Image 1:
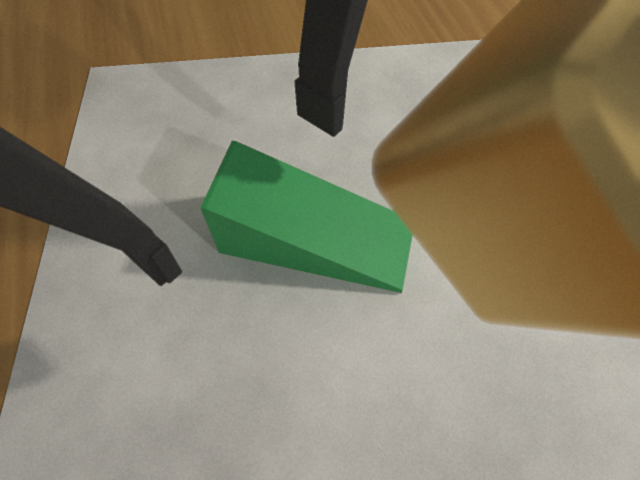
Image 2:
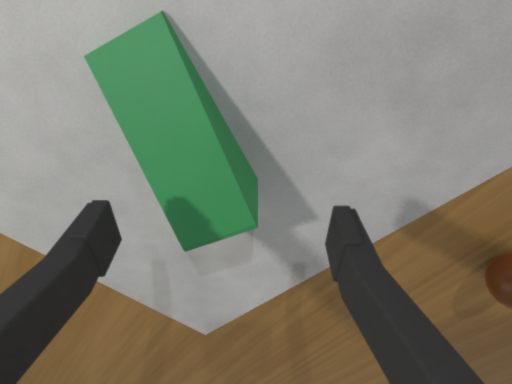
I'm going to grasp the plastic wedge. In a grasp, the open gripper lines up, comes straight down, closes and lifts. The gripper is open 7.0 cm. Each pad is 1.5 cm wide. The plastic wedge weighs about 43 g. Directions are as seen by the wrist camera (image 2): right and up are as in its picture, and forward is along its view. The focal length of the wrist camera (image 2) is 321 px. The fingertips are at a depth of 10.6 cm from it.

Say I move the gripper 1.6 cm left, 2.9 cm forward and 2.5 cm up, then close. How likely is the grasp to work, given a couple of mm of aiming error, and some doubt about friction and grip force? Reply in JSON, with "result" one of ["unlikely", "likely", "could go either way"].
{"result": "likely"}

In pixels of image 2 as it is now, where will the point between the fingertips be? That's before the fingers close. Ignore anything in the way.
(192, 155)

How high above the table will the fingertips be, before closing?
0.8 cm

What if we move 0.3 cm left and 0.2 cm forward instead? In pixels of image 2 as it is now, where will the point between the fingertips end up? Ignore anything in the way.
(214, 222)

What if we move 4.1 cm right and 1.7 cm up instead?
(345, 171)

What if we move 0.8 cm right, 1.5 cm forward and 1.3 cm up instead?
(249, 183)

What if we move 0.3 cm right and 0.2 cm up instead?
(231, 216)

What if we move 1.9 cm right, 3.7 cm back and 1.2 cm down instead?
(291, 296)

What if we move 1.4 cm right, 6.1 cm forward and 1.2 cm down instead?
(261, 234)
